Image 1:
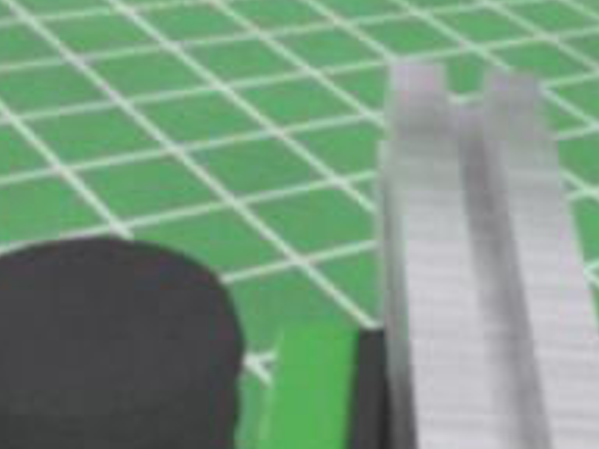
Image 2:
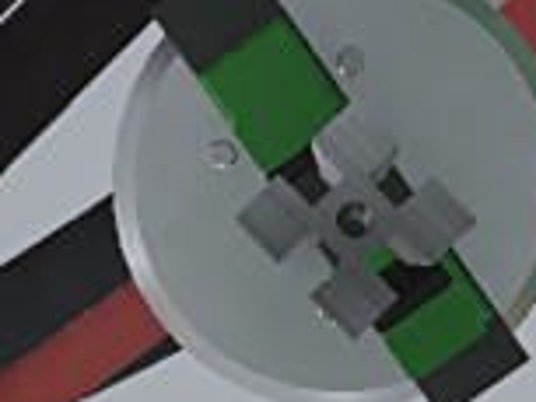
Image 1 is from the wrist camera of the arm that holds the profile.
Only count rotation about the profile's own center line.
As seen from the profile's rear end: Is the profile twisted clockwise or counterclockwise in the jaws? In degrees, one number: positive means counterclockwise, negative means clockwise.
-9
